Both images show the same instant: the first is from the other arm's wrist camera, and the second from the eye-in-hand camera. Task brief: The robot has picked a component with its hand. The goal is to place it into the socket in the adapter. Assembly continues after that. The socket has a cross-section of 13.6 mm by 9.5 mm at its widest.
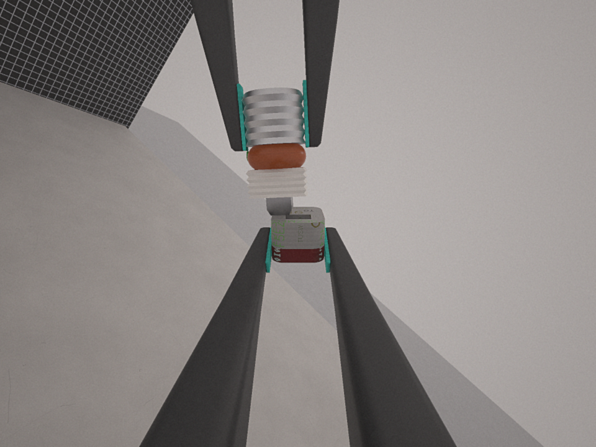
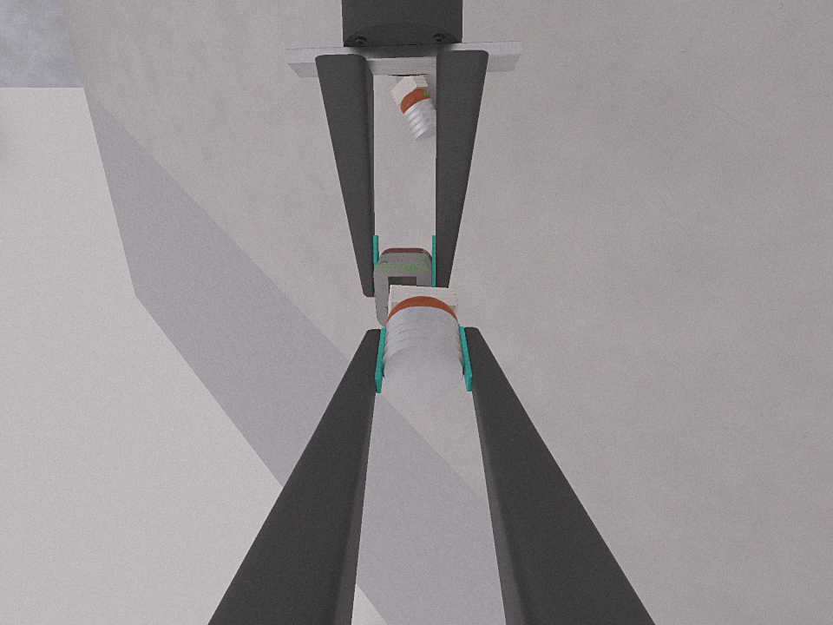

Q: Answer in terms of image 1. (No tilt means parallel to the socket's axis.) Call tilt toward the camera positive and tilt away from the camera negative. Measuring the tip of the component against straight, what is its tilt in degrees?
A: +4°
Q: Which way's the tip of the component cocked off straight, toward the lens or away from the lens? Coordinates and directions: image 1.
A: Toward
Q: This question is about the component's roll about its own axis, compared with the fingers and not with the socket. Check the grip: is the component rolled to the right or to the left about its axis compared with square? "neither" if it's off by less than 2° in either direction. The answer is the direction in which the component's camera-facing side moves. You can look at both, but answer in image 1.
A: Left
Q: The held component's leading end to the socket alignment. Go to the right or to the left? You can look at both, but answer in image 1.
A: Right
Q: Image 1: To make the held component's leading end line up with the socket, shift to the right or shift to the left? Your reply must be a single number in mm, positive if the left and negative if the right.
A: -9.2
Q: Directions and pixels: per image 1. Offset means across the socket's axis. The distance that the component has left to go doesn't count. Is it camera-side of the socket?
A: No.
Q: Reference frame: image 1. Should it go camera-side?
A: Yes.
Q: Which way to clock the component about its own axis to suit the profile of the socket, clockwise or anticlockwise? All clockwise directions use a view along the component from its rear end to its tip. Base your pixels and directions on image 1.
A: Anticlockwise
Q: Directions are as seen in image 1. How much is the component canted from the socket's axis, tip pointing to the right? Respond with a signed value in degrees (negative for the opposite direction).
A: +3
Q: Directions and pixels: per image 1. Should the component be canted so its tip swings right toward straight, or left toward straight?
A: Left
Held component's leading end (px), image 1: (280, 214)
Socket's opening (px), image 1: (298, 216)
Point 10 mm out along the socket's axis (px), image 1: (298, 198)
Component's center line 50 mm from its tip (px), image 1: (274, 115)
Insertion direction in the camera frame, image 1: [0.00, 0.96, 0.28]
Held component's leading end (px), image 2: (421, 291)
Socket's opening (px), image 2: (402, 285)
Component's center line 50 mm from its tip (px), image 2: (422, 356)
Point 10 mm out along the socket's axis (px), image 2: (400, 294)
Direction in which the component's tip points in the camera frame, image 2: [0.00, -0.53, 0.85]
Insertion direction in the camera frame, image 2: [0.06, -0.47, 0.88]
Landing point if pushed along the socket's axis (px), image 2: (421, 291)
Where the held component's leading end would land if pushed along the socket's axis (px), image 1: (280, 215)
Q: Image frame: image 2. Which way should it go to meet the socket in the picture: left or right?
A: Left
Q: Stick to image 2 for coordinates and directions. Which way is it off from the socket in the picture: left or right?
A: Right
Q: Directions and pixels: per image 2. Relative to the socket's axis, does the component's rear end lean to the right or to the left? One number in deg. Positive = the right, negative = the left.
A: +4
